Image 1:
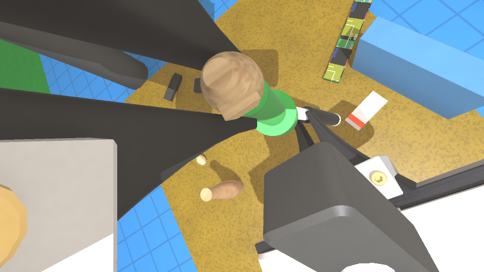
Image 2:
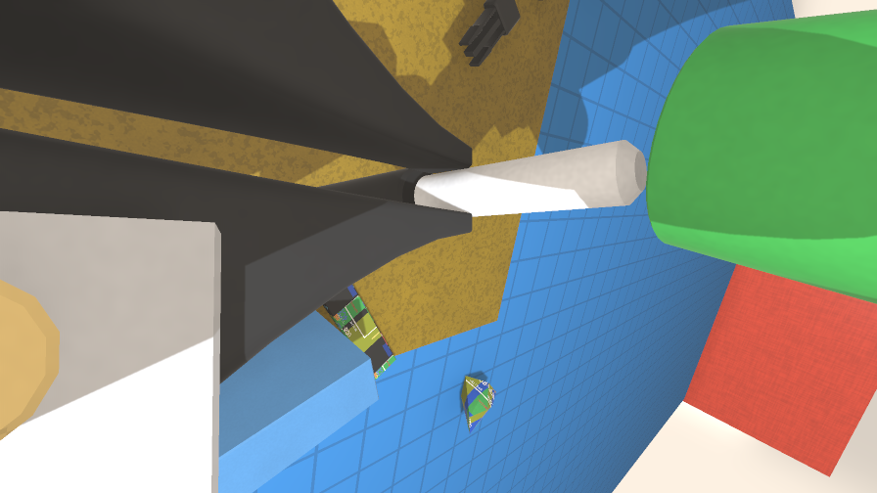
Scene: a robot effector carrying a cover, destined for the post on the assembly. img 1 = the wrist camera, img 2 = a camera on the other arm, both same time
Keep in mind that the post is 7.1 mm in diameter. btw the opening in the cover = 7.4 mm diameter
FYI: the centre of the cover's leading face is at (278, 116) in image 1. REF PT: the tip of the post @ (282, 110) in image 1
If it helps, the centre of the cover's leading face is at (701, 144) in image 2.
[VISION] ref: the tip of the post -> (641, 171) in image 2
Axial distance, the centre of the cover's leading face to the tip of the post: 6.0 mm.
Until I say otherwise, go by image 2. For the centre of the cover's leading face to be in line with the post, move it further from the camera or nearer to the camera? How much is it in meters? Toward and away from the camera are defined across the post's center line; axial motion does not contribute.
Further, 0.0032 m

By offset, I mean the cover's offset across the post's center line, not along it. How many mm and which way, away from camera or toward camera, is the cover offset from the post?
3.2 mm toward the camera.

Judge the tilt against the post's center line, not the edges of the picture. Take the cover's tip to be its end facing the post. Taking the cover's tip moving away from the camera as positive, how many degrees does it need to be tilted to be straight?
-13°
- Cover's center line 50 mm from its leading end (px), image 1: (251, 97)
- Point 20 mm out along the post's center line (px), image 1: (260, 106)
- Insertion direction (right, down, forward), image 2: [-0.74, 0.01, 0.68]
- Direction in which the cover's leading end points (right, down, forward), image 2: [-0.59, -0.29, 0.75]
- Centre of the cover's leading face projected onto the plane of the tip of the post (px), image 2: (630, 155)
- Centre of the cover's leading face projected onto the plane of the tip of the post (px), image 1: (283, 117)
